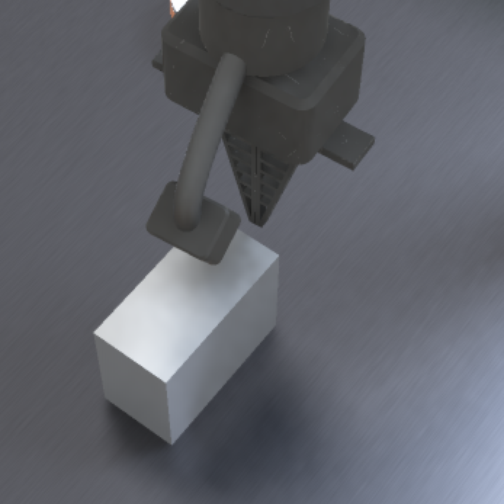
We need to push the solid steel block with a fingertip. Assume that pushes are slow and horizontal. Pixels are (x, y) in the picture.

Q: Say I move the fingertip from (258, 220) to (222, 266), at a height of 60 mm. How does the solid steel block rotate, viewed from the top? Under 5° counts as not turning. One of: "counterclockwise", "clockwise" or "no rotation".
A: no rotation

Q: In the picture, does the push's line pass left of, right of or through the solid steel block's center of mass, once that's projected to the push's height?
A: Through it
